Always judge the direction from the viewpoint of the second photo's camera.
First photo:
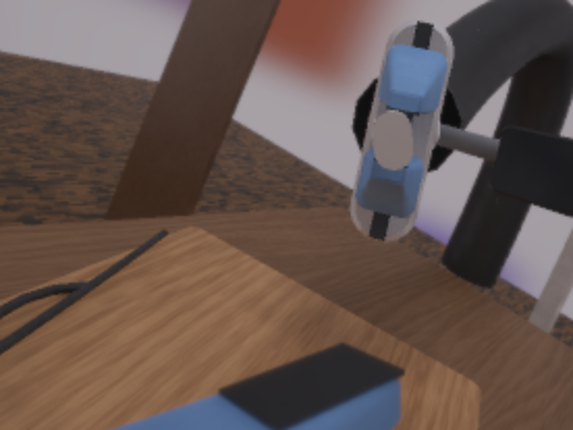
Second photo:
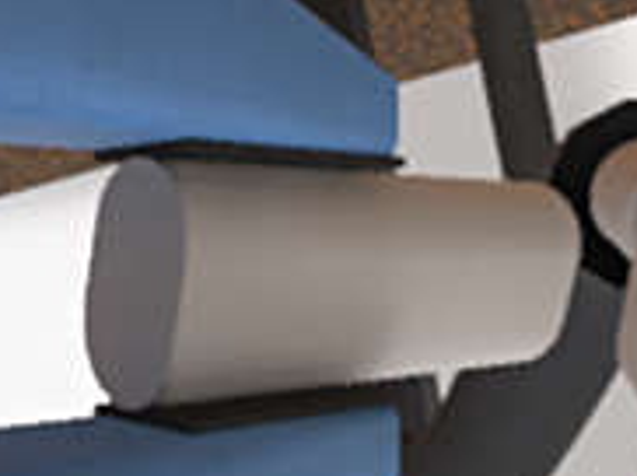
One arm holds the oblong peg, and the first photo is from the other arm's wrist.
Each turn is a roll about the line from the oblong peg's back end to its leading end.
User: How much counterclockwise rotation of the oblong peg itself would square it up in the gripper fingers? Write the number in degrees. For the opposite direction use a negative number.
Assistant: 16

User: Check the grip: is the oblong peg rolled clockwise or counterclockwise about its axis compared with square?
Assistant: clockwise
